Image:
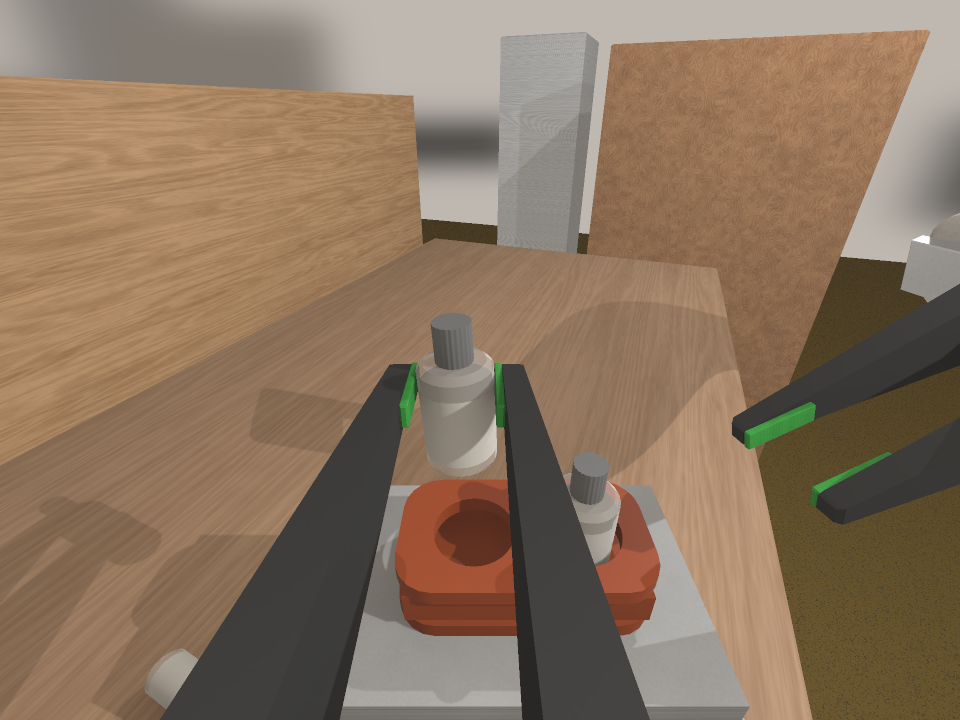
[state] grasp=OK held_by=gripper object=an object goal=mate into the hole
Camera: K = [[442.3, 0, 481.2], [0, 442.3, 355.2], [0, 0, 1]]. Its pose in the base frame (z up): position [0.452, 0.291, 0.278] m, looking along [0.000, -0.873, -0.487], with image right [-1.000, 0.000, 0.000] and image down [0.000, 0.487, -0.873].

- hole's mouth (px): [474, 529]
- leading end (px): [462, 456]
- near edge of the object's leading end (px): [462, 476]
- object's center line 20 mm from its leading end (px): [458, 405]
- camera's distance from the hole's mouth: 16.6 cm
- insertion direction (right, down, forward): [0.00, 0.87, 0.49]
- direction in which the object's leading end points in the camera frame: [0.04, 0.87, 0.49]
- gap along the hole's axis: 30.6 mm
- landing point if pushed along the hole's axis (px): [464, 521]
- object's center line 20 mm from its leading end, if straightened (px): [461, 405]
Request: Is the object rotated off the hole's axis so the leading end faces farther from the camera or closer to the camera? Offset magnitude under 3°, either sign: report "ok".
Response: ok
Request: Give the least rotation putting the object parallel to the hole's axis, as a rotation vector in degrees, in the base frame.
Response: [0, -3, 0]
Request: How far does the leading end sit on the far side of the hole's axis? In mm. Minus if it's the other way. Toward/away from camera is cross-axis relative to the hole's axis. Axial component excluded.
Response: 3.5
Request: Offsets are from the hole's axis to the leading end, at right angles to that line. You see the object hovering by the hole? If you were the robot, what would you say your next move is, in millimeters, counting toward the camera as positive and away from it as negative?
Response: +3.5 mm
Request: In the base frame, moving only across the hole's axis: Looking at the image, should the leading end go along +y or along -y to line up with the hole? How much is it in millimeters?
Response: 3.4 mm +y
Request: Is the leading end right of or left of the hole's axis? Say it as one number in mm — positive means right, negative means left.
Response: -3.4
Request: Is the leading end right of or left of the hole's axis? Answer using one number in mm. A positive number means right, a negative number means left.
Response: -3.4
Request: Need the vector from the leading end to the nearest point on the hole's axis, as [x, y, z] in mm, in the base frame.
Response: [-3.6, 3.4, 0.0]
